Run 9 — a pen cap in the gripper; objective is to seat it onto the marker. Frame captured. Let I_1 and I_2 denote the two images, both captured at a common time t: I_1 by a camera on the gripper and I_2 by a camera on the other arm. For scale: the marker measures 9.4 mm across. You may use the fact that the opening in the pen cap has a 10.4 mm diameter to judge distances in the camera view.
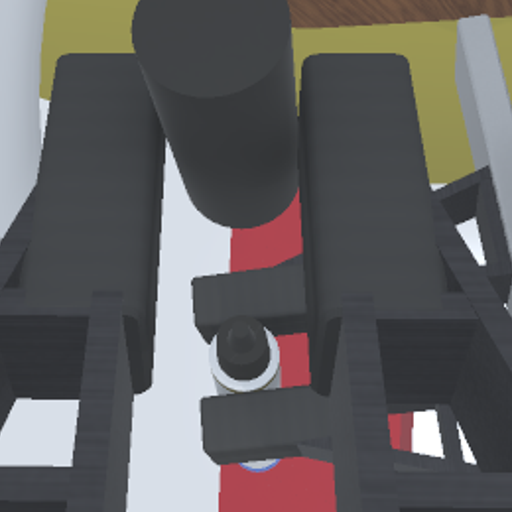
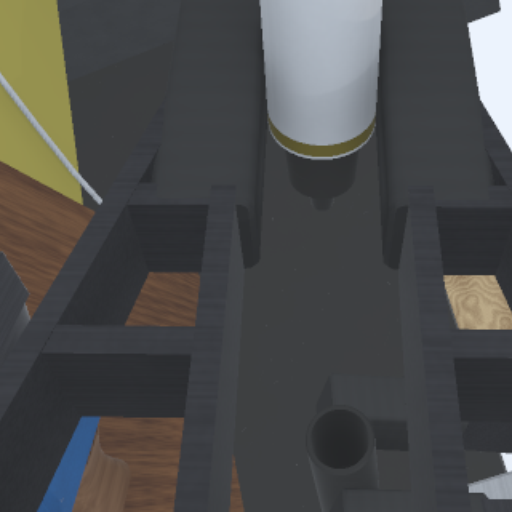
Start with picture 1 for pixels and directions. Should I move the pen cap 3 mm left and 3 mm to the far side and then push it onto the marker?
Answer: Not yet. Tilt the pen cap's back end 2 degrees right and 4 degrees to the far side, pivoting on its leading end. Then make that move, and guide it straight on.
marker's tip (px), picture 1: [240, 329]
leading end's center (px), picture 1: [242, 173]
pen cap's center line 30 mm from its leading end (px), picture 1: [212, 36]
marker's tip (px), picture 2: [322, 202]
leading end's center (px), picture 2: [339, 438]
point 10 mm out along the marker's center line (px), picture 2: [322, 248]
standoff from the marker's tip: 63 mm
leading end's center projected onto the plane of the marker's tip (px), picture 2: [345, 220]
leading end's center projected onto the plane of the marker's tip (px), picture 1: [259, 344]
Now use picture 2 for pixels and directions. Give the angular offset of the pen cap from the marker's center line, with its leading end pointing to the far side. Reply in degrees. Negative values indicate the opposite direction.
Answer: -2
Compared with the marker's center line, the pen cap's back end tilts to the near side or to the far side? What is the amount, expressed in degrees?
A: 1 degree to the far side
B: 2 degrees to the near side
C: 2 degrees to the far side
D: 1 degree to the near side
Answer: C
